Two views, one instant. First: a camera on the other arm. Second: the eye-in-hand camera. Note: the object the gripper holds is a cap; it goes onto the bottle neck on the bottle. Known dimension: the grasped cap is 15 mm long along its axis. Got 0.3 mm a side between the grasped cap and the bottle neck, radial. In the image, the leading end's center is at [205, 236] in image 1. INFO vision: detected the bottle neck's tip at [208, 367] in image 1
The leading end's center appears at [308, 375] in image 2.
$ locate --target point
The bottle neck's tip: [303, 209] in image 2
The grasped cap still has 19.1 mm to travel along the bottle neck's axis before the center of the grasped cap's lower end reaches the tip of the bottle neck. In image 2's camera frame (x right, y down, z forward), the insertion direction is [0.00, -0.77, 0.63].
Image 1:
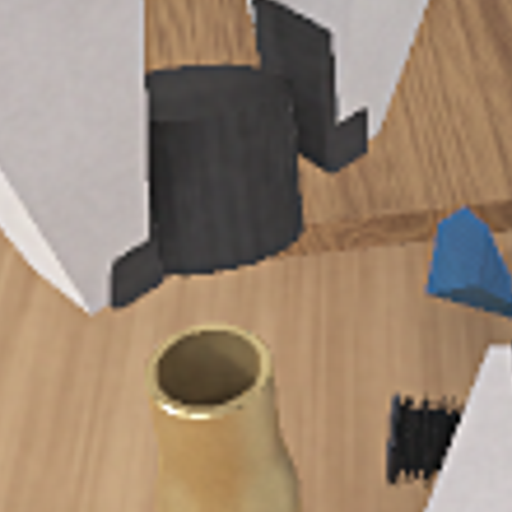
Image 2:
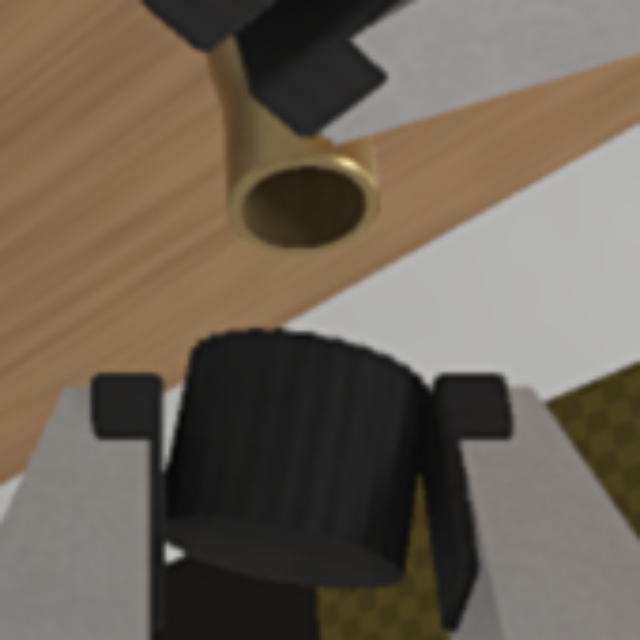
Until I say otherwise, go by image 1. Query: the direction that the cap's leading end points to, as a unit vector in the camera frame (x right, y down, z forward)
[0.05, 0.93, 0.38]
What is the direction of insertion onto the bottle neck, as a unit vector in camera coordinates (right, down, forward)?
[-0.02, 0.75, 0.66]
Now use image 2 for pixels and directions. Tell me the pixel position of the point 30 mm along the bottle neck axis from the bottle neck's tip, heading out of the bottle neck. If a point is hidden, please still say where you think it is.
[329, 503]
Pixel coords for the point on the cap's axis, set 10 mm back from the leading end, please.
[287, 495]
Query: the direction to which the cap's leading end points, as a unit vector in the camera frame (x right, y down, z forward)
[0.20, -0.90, 0.38]
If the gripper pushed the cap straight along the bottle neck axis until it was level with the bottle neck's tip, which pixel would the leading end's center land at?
[293, 198]
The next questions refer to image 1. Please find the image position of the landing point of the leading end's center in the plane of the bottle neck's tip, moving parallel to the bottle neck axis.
[224, 369]
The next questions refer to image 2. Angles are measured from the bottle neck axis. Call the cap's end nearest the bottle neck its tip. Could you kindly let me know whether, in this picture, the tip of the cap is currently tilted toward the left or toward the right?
The tip is tilted toward the right.
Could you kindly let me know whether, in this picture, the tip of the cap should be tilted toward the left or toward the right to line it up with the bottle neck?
The tip should be tilted toward the left.
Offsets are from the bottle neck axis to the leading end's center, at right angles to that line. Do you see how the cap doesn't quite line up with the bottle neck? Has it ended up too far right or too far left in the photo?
It's ended up too far left.
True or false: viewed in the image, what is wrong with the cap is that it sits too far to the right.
False
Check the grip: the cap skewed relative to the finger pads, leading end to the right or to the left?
Right
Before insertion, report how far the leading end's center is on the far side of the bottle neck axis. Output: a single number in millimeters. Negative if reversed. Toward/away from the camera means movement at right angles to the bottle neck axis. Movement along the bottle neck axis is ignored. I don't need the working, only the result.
-1.6
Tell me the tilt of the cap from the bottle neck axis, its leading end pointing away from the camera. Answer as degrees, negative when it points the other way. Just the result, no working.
-14
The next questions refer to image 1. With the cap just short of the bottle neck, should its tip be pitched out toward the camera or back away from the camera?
Back away from the camera
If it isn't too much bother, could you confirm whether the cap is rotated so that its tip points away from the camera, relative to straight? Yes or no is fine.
No
